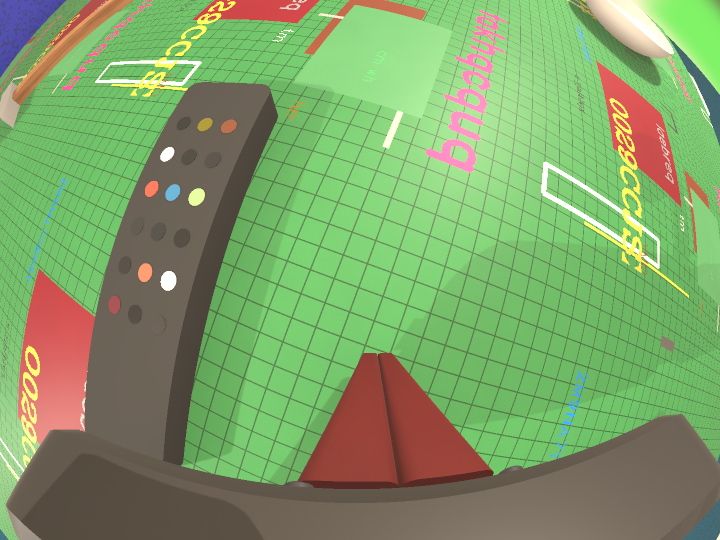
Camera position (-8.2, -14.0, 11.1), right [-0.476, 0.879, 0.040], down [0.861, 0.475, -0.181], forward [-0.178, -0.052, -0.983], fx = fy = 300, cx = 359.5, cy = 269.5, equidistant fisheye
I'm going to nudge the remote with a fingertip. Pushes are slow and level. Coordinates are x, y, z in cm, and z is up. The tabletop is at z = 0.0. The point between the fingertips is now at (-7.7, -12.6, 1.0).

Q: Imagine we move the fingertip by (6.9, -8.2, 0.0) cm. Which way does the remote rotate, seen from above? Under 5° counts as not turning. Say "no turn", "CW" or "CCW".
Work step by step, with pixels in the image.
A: The push goes from (377, 357) to (119, 390).
In the image, it goes mostly left.
The center of mass is at (161, 266).
The push's line passes below the center of mass.
Pushing left, below the center of mass, turns it clockwise.
Answer: CW
